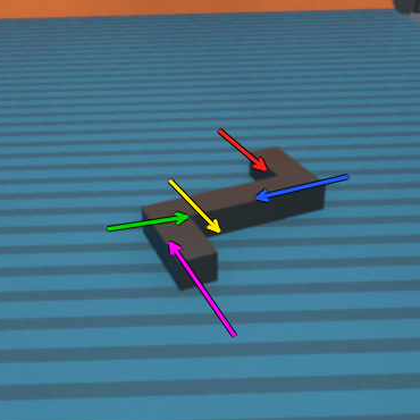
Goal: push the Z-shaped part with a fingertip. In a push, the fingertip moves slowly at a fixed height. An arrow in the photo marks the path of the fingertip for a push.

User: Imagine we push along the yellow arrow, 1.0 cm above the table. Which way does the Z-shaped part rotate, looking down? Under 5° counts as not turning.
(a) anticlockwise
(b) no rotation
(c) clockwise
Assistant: a
